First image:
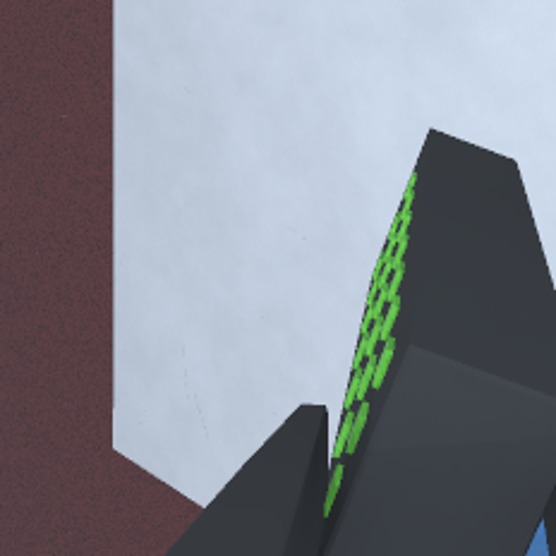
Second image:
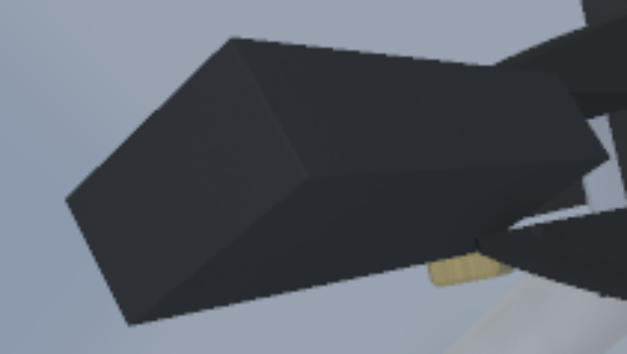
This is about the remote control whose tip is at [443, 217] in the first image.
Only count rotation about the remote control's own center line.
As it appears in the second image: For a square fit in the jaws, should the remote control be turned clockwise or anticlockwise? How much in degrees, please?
20° clockwise
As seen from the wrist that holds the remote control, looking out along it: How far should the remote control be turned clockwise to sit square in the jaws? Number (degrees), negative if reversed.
-20
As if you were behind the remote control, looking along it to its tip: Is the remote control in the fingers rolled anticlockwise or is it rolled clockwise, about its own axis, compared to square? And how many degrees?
20° clockwise
